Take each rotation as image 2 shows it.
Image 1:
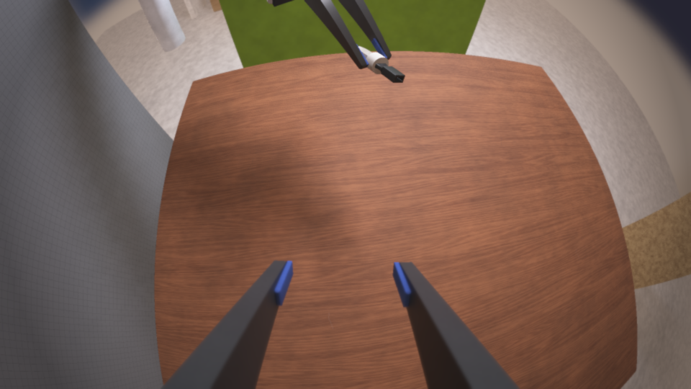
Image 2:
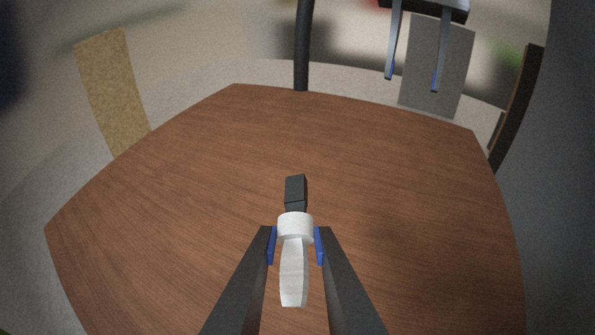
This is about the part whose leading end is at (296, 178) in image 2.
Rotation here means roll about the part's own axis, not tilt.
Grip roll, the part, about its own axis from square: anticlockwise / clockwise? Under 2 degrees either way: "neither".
Anticlockwise
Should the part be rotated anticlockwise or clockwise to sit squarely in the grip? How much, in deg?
Clockwise, 19 degrees
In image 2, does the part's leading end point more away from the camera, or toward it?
Away
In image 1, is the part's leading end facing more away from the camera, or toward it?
Toward
